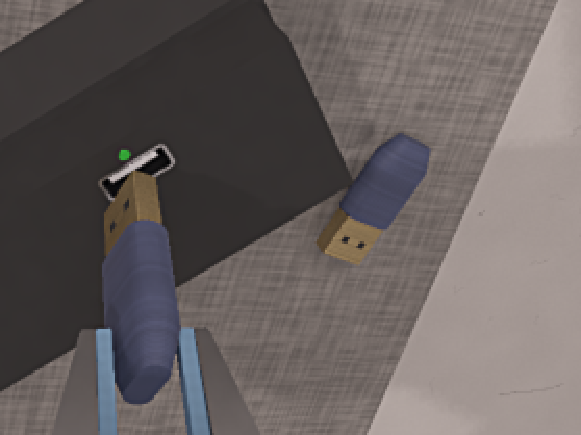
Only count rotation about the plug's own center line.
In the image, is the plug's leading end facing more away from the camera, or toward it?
Away

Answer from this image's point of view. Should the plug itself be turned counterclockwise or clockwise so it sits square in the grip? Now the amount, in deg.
Counterclockwise, 25°

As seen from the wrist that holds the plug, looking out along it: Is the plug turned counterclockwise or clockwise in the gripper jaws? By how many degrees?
Clockwise, 25°
